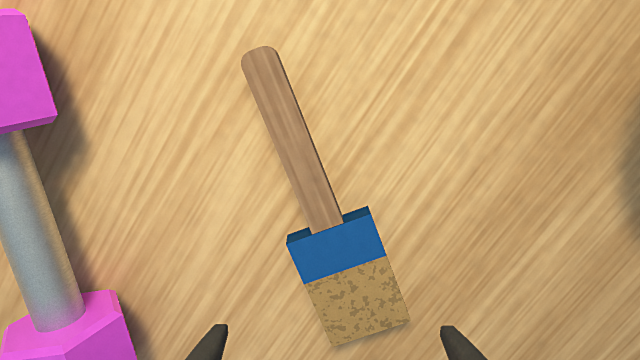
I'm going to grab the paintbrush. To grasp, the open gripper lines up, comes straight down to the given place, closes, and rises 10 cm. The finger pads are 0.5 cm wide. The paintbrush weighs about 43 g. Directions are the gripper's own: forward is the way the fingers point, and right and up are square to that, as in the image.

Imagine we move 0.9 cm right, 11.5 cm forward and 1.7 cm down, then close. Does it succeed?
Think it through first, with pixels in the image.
Open fingertips: (285, 227) and (396, 228)
Their height above the table: 0.6 cm
Way in: clear.
The fingers overlap it by 0.7 cm from their tips.
Width at the pads: 4.0 cm
Once gripped, the pads press on it about 25° from head-on.
Weight: about 43 g
Center of mass: (329, 229), 0.4 cm horizontally from the middle of where it's gripped
The pads can hold that.
Answer: Yes.

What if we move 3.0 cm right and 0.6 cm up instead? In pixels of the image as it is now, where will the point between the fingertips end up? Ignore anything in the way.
(441, 313)

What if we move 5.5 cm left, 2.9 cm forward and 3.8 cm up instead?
(164, 172)

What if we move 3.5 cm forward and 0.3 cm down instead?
(330, 278)

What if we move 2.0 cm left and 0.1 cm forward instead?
(266, 328)
